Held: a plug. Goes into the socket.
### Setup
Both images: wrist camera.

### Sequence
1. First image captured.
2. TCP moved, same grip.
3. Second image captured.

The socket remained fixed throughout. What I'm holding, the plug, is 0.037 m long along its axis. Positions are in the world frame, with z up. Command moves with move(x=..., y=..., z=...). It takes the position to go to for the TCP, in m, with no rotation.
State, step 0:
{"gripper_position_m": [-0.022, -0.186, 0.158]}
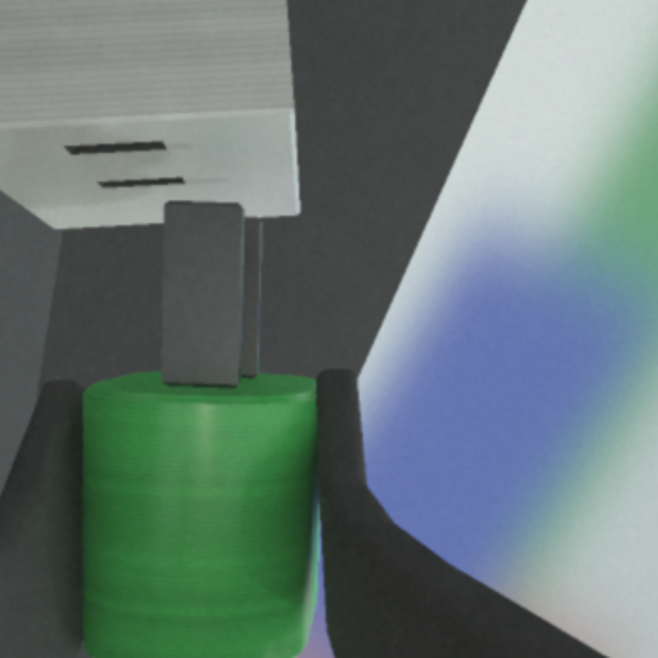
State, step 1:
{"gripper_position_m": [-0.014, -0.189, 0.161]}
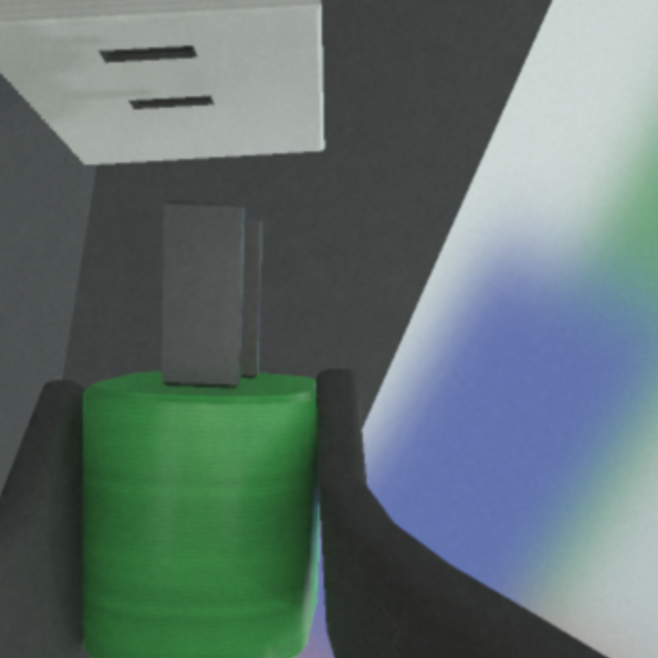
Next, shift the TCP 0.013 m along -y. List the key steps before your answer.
Now at [-0.014, -0.189, 0.161]
Move by [0.000, -0.013, 0.000]
x: -0.014 + 0.000 = -0.014
y: -0.189 - 0.013 = -0.202
z: 0.161 + 0.000 = 0.161
Answer: move(x=-0.014, y=-0.202, z=0.161)

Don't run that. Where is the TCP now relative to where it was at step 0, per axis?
[0.008, -0.003, 0.003]
